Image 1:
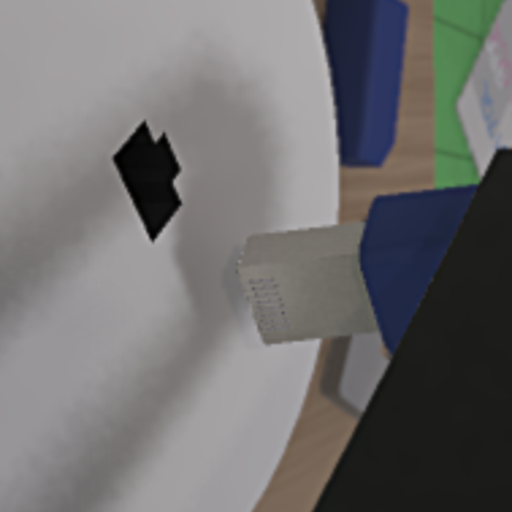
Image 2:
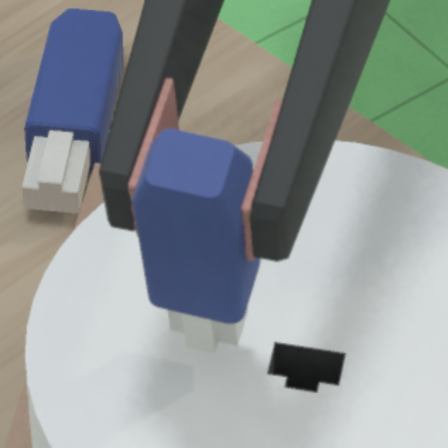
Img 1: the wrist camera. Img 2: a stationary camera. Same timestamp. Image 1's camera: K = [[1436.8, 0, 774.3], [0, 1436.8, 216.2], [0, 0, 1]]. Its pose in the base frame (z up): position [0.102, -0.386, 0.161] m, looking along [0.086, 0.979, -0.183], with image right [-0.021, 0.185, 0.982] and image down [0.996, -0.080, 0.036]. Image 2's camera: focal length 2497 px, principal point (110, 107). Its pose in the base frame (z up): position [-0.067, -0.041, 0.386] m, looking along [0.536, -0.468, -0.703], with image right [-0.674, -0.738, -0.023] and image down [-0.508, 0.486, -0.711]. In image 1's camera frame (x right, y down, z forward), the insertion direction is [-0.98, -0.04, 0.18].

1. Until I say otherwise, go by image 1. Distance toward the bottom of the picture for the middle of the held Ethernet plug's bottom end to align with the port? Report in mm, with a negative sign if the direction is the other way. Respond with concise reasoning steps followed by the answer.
Leading end at (255, 290), port at (148, 181)
Gap along the axis ≈ 7.3 mm
Pushed straight in, it lands at (199, 288)
Its miss has a component of 103.7 px toward the bottom of the picture
Scale that way ≈ 8.56 px/mm
Offset = 103.7 / 8.56 = 12.1 mm
Final answer: -12.1
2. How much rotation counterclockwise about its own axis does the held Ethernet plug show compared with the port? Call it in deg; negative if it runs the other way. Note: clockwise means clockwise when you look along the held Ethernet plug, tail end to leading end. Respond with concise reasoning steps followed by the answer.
Across its leading end, its midline runs from (240, 251) to (268, 328)
Matched to the port, that would run from (240, 254) to (269, 325)
So it's rolled about 5° clockwise
Final answer: -5
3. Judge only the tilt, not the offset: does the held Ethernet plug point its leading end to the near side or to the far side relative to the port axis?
near side
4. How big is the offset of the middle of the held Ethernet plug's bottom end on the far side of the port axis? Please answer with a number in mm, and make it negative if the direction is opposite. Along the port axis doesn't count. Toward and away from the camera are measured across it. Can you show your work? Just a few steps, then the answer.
Image 1: leading end at (255, 290), port at (148, 181)
Image 2: leading end at (209, 321), port at (306, 363)
Let g be the gap along the axis, d the offset away from image 1's camera, and s the offset downward in image 1
s ≈ 12.1 mm
In image 1 it looks 12.1 mm out along the axis: 0.83 g + 0.56 d - 0.02 s = 12.1
In image 2 it looks 6.0 mm out along the axis: 0.64 g - 0.51 d + 0.58 s = 6.0
Solving: g = 7.3 mm, d = 11.2 mm
Final answer: 11.2
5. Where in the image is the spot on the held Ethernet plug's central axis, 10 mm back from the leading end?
(338, 280)
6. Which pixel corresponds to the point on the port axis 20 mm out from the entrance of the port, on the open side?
(311, 187)
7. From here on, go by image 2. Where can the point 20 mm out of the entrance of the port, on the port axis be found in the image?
(310, 284)
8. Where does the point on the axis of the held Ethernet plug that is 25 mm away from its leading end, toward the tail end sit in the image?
(200, 251)
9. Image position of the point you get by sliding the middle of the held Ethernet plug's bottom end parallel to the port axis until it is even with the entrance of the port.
(209, 349)
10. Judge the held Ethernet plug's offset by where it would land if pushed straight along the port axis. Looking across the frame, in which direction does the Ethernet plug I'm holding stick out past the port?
To the left.
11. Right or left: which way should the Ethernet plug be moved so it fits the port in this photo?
right
